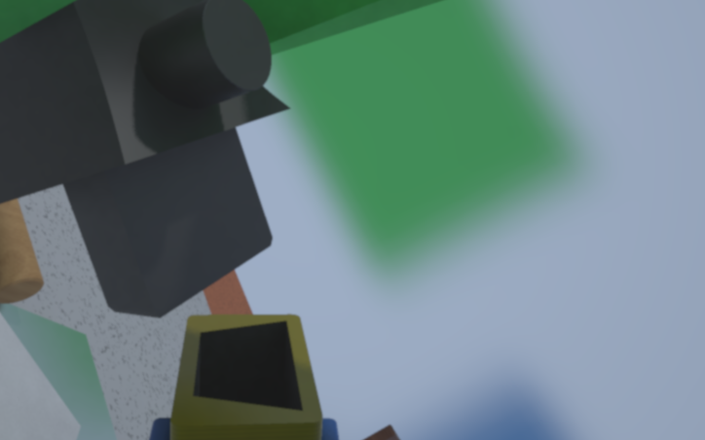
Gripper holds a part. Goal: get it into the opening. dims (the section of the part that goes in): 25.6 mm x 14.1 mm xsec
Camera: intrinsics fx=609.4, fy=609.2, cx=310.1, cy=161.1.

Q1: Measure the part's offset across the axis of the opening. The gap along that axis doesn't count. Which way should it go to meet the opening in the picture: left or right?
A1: Right

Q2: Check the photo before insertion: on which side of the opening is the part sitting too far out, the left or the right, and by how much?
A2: The left, 9 mm

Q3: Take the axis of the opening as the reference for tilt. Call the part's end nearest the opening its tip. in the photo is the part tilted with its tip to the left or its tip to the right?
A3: right

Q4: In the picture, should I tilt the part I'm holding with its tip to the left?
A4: Yes

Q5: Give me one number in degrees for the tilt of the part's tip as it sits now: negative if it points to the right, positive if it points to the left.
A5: -20°

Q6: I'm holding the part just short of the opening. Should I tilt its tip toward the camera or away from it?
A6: Away from the camera.

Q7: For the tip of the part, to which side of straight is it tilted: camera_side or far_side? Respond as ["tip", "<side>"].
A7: ["tip", "camera_side"]
